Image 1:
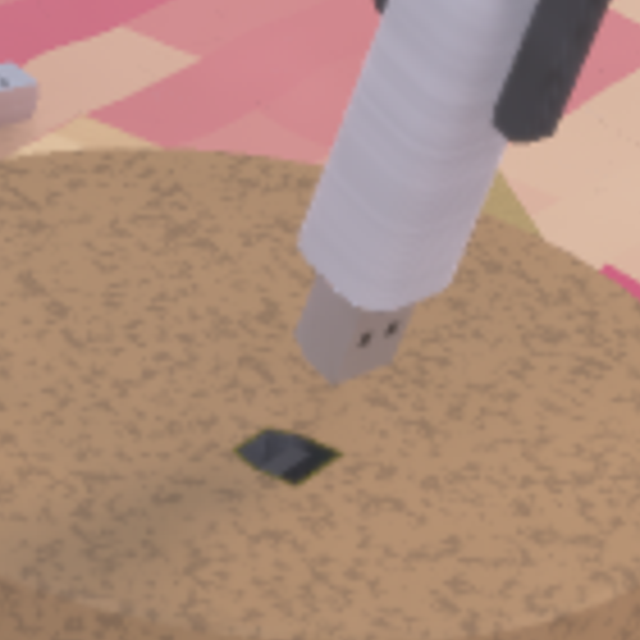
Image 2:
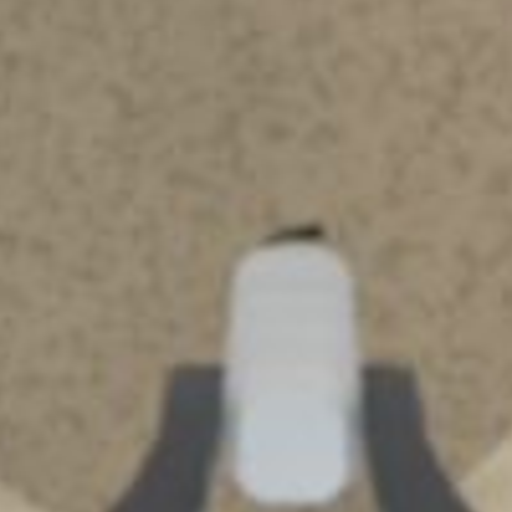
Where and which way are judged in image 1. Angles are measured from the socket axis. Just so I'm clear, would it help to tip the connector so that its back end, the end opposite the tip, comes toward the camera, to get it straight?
No
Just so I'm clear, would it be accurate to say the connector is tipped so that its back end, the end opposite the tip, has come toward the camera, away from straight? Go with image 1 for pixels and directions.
Yes
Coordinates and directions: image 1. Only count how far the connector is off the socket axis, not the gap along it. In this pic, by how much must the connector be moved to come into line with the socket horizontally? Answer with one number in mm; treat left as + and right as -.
+3.5 mm
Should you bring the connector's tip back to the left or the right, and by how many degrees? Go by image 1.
The right, 9.3°
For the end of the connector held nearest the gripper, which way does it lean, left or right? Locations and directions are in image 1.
right
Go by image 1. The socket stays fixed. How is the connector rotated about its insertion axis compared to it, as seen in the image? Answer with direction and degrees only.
clockwise 14.8 degrees
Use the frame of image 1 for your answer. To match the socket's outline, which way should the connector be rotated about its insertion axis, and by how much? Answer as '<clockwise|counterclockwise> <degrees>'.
counterclockwise 14.8
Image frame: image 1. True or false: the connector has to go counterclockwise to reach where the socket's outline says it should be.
True.
